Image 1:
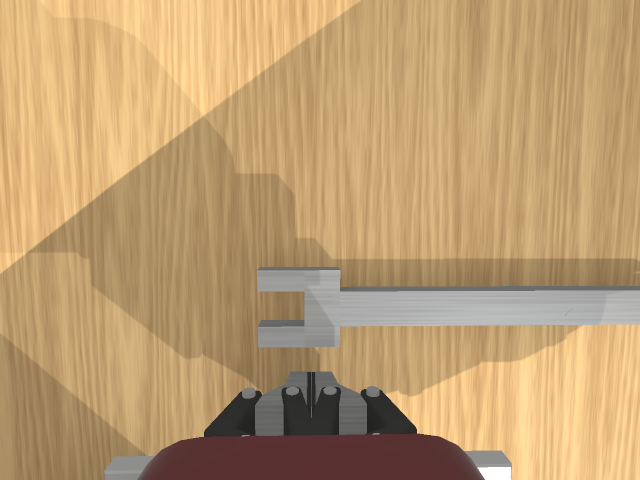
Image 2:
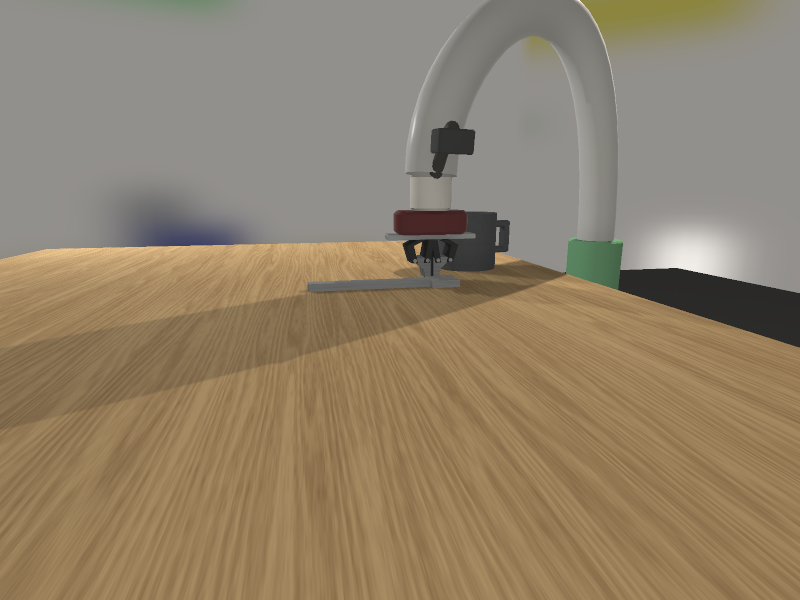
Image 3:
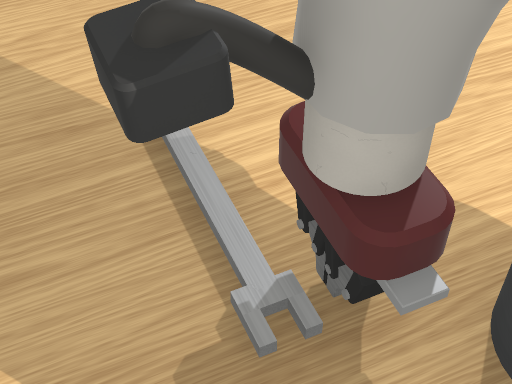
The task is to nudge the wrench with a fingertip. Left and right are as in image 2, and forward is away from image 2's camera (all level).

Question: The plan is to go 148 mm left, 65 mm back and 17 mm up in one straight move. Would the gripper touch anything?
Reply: No
